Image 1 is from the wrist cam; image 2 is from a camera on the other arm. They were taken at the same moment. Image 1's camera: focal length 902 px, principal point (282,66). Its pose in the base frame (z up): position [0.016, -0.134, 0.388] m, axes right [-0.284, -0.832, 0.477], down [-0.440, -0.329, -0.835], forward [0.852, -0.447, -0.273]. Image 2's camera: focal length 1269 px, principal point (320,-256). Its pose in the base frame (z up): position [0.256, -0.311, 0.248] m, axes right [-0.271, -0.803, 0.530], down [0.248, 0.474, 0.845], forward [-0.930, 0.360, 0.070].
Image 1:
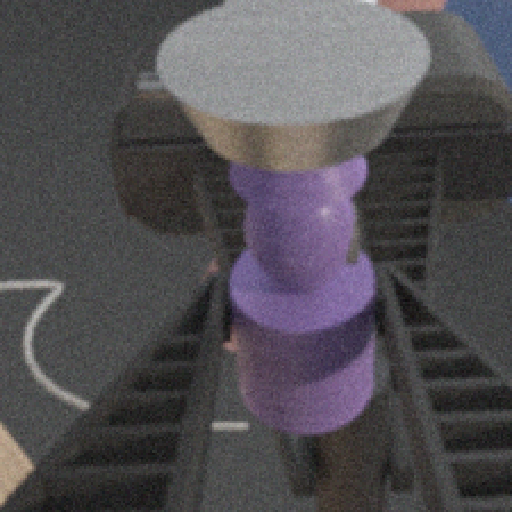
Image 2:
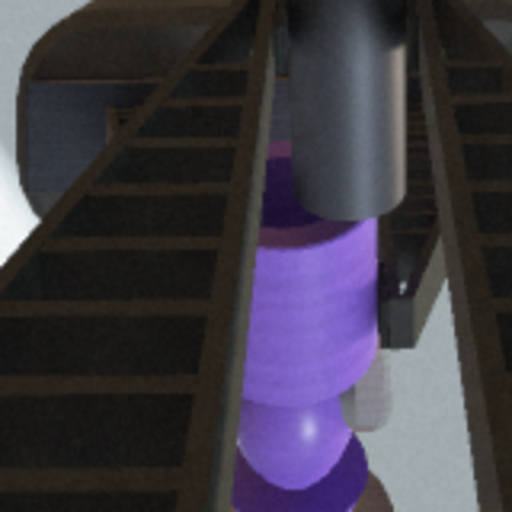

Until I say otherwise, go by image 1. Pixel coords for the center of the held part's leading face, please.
(306,378)

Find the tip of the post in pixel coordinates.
(350,370)

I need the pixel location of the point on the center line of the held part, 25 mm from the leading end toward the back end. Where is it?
(301,265)

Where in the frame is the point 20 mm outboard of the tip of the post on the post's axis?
(349,282)

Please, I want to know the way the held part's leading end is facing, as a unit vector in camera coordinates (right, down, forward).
[0.04, 0.87, 0.49]

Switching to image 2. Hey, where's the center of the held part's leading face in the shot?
(286,190)

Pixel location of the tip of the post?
(349,186)

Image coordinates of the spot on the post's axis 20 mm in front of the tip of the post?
(351,326)

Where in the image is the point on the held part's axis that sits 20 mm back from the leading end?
(290,323)

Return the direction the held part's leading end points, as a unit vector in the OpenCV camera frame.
[-0.02, -0.96, -0.27]

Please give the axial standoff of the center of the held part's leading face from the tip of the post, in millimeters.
3.7

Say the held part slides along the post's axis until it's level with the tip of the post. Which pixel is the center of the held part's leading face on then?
(285,165)

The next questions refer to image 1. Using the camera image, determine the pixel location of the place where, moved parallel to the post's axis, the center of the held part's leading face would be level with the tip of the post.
(306,394)

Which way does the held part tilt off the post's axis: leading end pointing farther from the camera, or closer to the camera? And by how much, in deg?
1 degree farther

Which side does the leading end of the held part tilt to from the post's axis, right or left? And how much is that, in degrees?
0 degrees

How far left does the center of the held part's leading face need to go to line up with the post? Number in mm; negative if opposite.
-7.7

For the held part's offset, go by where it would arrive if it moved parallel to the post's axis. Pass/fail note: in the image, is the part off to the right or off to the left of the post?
Off to the left

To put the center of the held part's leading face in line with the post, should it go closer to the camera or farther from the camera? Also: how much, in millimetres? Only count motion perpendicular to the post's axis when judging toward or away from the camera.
5.2 mm farther

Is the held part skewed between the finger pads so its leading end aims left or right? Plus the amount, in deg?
0 degrees
